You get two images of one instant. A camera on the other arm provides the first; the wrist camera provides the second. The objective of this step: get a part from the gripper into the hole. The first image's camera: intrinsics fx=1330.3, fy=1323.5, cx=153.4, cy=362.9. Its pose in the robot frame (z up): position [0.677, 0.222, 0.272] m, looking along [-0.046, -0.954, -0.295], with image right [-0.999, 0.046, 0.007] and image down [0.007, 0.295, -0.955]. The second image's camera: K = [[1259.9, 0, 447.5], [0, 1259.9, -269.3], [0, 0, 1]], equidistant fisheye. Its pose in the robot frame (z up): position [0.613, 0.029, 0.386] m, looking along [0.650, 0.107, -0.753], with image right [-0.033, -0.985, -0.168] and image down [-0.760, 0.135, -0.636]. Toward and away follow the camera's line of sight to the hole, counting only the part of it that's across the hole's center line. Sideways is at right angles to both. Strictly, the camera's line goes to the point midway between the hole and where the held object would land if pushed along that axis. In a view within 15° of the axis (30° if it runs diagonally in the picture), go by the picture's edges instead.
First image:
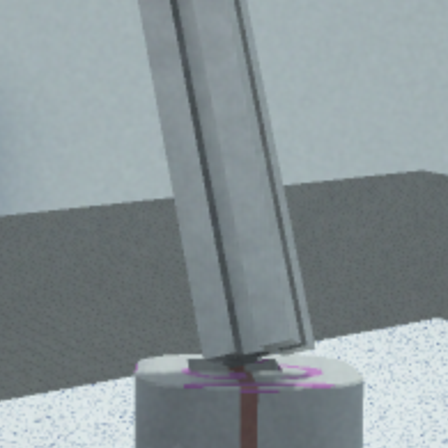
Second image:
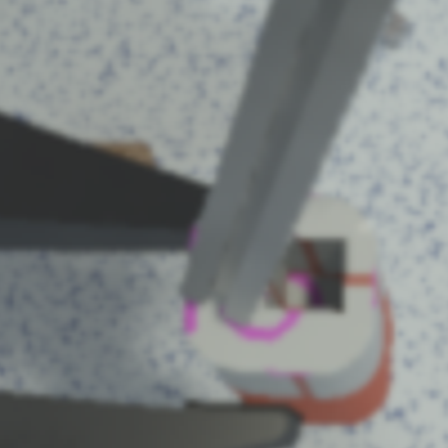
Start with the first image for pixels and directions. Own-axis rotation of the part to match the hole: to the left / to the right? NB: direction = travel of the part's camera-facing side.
Right
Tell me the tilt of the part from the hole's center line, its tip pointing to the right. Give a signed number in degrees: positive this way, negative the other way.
11
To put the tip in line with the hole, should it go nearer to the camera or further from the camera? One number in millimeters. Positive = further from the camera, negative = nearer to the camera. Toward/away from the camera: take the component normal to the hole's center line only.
9.7
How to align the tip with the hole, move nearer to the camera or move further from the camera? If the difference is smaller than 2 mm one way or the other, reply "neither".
Further
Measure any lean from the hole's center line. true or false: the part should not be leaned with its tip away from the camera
false
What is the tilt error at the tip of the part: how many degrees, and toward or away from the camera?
17° toward the camera
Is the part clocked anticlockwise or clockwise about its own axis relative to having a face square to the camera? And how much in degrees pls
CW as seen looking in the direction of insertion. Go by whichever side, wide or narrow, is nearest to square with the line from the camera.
15° clockwise
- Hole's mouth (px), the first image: [233, 364]
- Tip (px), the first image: [260, 354]
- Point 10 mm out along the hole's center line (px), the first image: [234, 280]
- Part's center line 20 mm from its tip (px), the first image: [227, 182]
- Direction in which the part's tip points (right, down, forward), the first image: [0.17, 0.97, -0.16]
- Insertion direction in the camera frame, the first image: [0.00, 0.99, 0.14]
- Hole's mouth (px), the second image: [306, 273]
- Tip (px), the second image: [228, 281]
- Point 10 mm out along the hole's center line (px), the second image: [297, 252]
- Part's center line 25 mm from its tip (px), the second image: [261, 196]
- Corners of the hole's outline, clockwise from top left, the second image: [269, 234], [348, 237], [344, 312], [264, 309]
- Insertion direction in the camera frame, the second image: [0.01, 0.65, 0.76]
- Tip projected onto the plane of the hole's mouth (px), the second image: [231, 286]
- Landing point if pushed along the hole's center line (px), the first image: [260, 377]
